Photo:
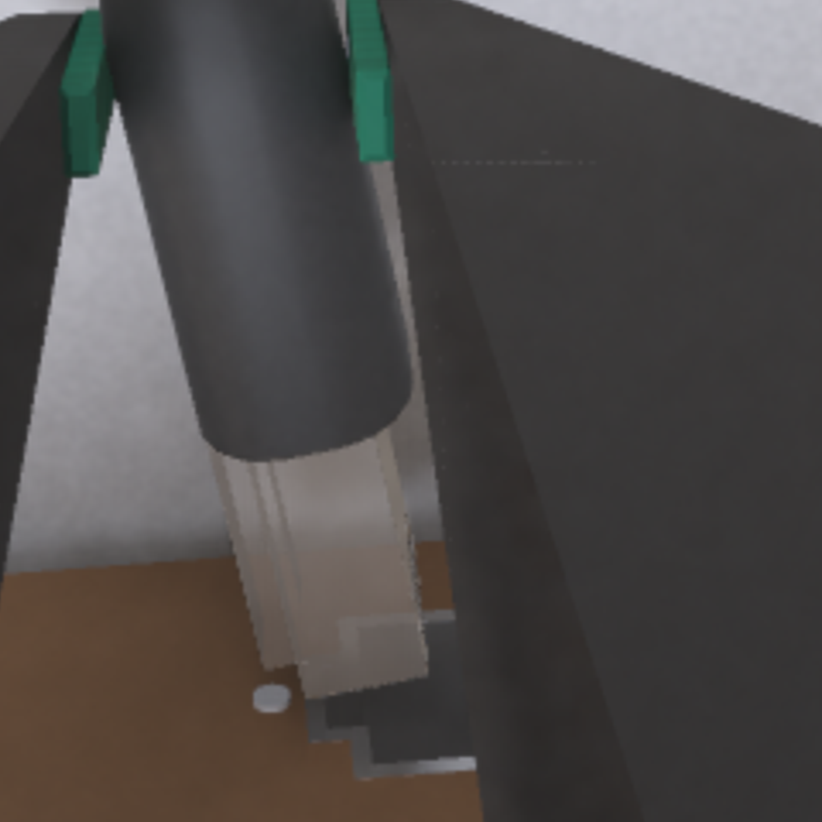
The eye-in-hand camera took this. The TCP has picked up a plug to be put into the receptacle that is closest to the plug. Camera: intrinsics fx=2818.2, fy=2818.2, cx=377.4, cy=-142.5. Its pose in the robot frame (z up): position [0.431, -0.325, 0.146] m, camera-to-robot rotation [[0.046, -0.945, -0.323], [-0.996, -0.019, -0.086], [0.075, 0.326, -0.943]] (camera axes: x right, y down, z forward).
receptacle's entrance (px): (431, 688)
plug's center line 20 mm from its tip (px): (287, 306)
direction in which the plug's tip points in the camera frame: [0.19, 0.92, 0.33]
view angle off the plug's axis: 55.8 degrees
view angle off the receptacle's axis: 54.3 degrees
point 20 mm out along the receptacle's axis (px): (418, 361)

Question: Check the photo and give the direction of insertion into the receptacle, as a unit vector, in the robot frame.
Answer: [-1.00, -0.09, 0.00]

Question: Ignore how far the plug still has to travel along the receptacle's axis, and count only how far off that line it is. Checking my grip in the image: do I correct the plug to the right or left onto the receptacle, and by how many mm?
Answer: Right, 3.5 mm

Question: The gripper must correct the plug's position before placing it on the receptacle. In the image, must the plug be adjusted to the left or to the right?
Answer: To the right

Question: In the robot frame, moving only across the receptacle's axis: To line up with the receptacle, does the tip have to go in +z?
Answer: yes

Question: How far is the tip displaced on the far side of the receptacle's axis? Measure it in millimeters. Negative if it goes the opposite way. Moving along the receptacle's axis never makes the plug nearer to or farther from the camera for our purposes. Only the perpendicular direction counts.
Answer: 2.0

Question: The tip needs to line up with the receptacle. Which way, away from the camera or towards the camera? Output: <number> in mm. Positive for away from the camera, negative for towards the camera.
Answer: -2.0

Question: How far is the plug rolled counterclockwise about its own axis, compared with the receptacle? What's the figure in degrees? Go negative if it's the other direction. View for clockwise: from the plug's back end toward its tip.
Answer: -1.6

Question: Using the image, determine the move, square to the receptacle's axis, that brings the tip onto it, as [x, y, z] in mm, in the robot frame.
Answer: [0.3, -3.4, 2.2]

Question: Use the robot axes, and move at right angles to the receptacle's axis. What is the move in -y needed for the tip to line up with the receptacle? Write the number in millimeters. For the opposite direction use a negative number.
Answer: 3.4
